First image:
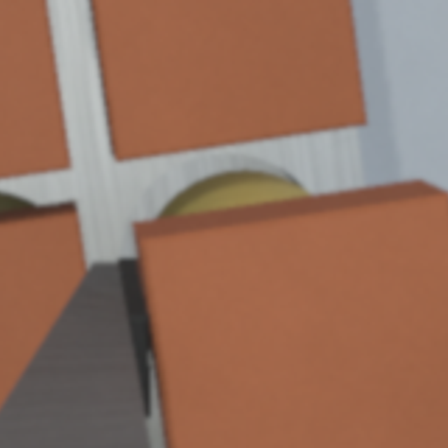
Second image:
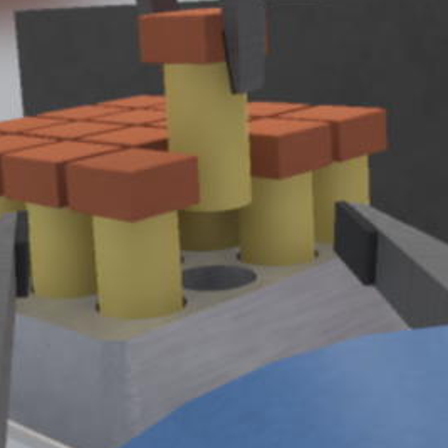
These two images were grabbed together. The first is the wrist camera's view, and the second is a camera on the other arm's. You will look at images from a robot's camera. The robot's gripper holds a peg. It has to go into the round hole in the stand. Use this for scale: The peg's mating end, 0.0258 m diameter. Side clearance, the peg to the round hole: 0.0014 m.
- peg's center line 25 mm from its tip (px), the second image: (207, 126)
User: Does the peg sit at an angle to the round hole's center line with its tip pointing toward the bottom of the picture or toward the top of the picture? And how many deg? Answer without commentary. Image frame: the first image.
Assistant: 0°
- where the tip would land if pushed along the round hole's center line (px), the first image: (222, 248)
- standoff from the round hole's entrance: 25.3 mm
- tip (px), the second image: (211, 202)
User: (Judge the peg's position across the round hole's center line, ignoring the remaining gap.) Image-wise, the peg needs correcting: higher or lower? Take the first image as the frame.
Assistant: Lower
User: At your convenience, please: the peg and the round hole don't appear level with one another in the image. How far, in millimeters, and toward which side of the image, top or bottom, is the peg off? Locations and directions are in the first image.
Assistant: Toward the top, 1.3 mm
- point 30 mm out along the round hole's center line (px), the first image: (250, 291)
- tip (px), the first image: (243, 274)
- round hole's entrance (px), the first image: (225, 258)
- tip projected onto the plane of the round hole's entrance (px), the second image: (215, 276)
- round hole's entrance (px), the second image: (213, 277)
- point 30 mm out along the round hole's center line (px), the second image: (208, 188)
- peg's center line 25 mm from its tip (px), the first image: (268, 307)
